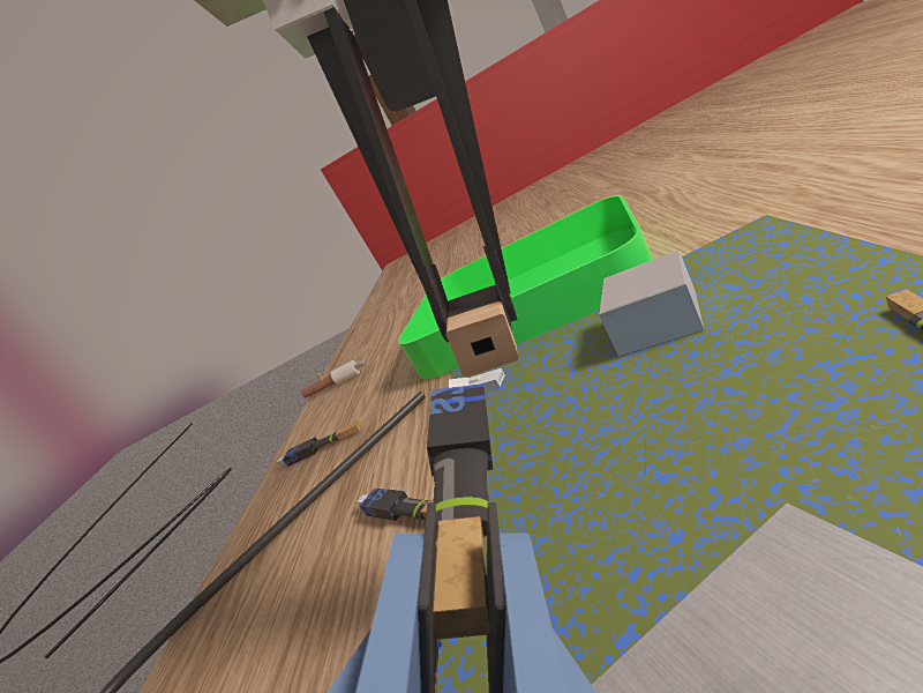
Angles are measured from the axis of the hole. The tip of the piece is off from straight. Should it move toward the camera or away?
toward
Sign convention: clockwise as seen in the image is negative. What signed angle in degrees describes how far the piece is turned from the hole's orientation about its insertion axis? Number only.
-12
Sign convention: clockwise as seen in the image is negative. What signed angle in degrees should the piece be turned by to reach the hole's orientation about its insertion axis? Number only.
12
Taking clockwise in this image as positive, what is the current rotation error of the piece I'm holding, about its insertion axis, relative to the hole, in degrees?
+12°
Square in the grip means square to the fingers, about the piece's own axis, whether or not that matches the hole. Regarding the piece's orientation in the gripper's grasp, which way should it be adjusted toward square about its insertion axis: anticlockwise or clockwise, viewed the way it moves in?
Clockwise
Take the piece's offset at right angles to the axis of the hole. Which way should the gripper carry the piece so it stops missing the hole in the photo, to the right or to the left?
It should carry it to the right.
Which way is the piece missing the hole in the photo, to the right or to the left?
It's missing it to the left.
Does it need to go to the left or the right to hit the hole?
right
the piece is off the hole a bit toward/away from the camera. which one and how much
away, 2.4 mm
